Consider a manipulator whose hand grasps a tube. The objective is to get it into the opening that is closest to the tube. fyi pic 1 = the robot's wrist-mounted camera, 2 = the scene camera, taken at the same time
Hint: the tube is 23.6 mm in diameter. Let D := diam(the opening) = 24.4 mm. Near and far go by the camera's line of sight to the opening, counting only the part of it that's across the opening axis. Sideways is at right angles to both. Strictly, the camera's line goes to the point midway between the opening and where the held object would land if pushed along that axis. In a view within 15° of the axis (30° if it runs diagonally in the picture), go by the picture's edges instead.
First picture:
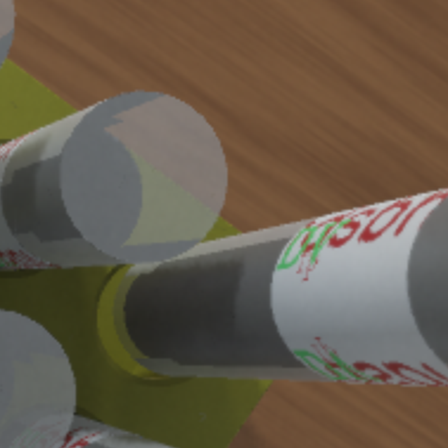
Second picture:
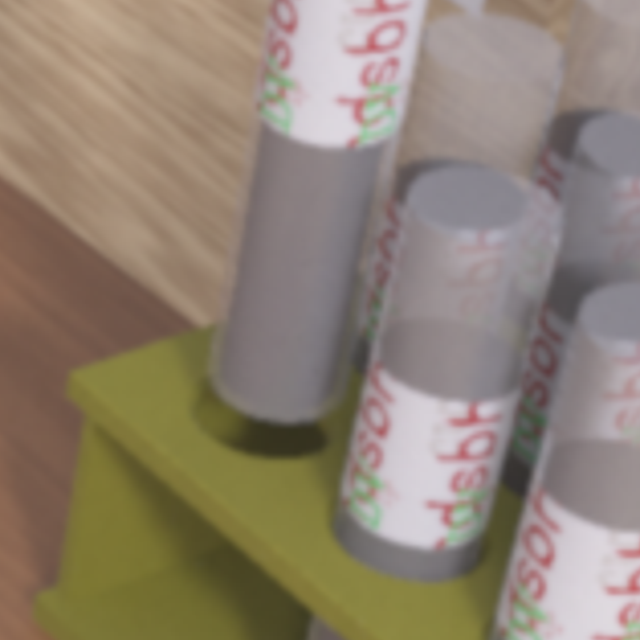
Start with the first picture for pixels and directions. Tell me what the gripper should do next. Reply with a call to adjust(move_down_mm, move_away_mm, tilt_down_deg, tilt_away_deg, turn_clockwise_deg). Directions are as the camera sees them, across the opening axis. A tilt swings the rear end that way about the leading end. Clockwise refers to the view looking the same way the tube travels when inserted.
adjust(1.1, 1.1, 4, 0, 0)
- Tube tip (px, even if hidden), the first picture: (171, 313)
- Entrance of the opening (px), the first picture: (160, 318)
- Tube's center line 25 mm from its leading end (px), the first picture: (233, 307)
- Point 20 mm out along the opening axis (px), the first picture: (205, 321)
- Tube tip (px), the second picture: (275, 382)
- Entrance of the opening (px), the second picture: (264, 412)
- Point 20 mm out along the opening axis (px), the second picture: (283, 322)
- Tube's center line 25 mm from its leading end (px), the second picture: (296, 271)
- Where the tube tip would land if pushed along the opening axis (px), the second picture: (268, 417)
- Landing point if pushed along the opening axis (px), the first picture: (155, 312)
